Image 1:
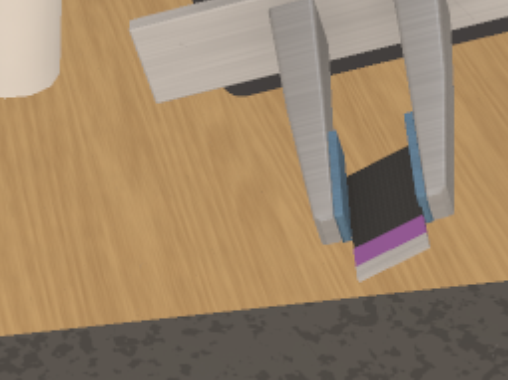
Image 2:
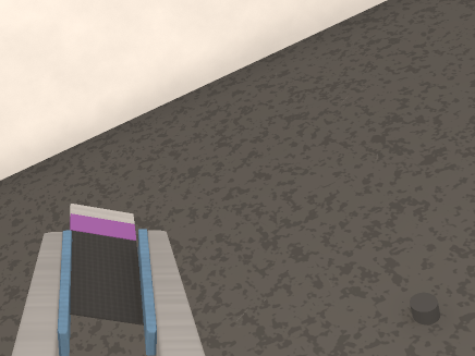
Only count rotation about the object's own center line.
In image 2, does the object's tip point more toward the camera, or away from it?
away
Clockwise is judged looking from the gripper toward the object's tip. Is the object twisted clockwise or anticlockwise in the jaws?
clockwise
